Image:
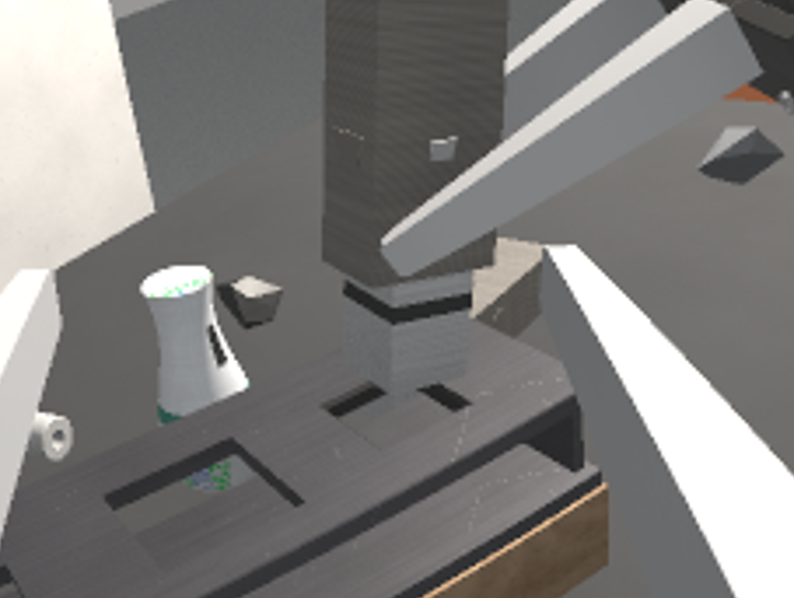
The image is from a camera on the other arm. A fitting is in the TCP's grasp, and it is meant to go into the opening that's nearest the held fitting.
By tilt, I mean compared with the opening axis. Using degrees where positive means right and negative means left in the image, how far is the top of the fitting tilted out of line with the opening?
10°
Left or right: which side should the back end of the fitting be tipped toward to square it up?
Left
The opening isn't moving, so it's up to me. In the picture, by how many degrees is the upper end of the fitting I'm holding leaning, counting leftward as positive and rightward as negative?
-10°
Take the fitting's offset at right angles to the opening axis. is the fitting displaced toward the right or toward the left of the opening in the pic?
toward the right
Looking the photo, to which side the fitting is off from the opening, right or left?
Right
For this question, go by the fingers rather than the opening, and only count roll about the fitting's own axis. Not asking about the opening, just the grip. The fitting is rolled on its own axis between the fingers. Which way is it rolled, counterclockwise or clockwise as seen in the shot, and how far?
Counterclockwise, 24°
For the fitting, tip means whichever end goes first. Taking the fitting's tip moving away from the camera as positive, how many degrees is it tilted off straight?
-6°
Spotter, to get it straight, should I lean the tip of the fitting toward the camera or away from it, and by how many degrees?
Away from the camera, 6°
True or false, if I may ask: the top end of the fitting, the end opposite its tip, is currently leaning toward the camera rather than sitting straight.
False
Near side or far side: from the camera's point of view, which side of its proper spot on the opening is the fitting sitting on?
Far side
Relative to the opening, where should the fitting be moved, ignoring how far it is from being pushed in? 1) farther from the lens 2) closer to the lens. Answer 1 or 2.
2
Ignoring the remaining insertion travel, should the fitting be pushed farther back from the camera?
No.
